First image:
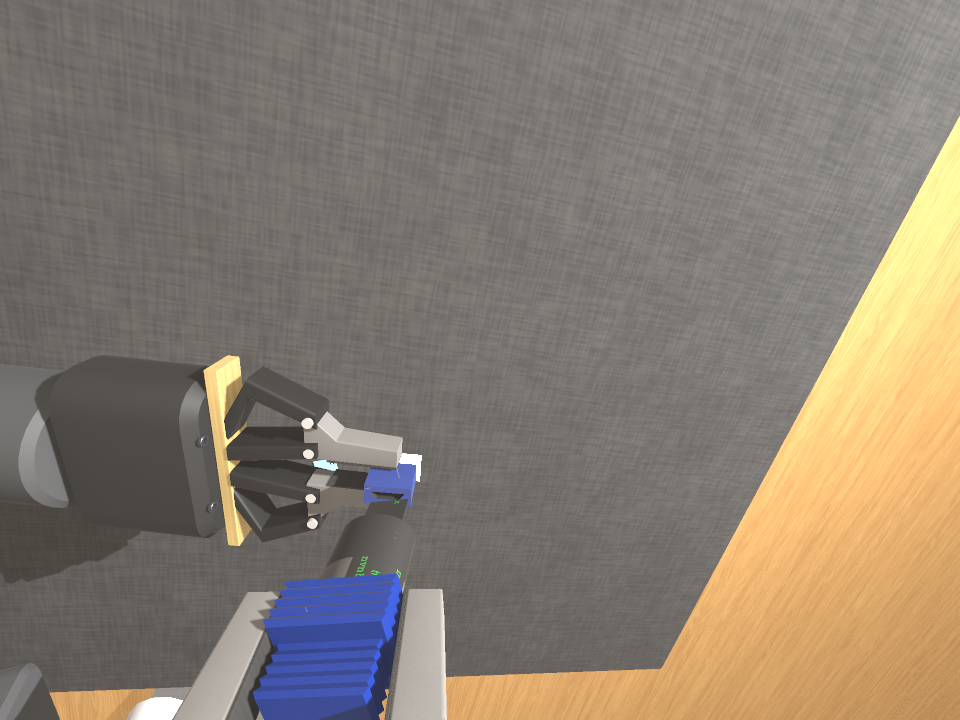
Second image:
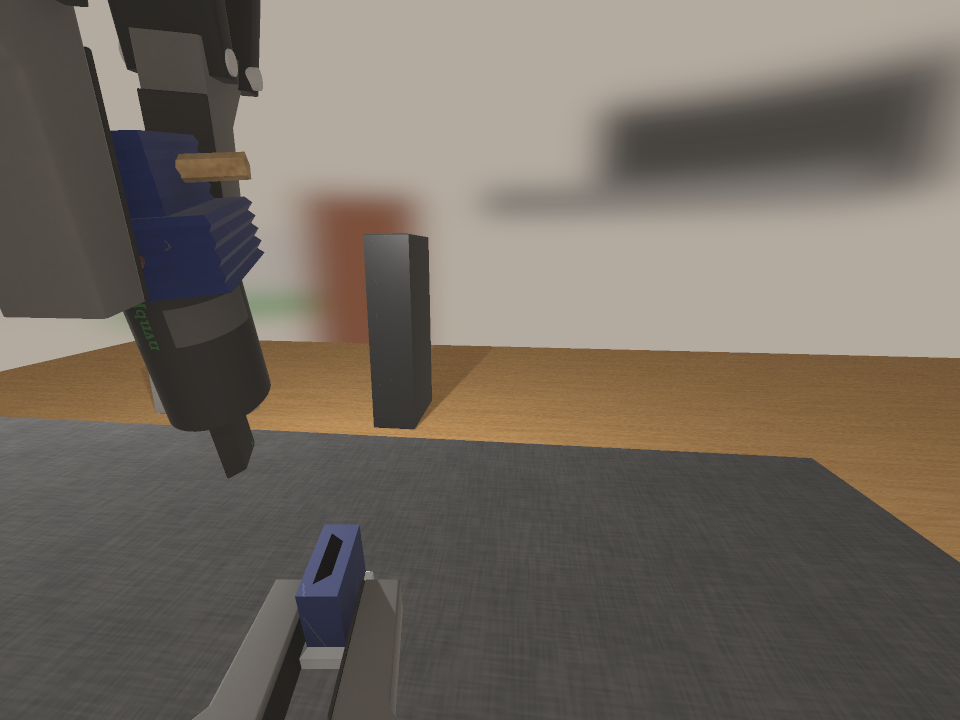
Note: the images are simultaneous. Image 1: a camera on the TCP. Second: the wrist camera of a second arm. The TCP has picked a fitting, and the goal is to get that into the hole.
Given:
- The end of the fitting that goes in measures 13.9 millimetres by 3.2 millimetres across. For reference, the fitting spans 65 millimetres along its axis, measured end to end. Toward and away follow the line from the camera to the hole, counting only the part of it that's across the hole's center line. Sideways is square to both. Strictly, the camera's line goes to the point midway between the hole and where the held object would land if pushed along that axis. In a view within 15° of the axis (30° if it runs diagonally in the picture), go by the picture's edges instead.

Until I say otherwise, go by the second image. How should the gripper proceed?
Swing the fitting's back end 3° right, pivoting on its tip. Turn it 14° clockwise, as seen from its back end. Shift the fitting 13.1 mm right and 13.6 mm toward the camera. Then push it straight in.
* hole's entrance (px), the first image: (387, 496)
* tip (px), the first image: (390, 504)
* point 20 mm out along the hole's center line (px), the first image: (377, 532)
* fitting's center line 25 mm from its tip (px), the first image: (370, 560)
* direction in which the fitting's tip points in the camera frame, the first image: [0.06, -0.32, 0.95]
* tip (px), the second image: (243, 457)
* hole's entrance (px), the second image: (330, 557)
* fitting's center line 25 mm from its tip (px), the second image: (209, 359)
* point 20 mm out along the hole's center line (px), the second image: (318, 491)
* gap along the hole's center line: 24.9 mm
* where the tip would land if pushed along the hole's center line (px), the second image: (264, 538)
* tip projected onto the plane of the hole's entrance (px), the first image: (401, 461)
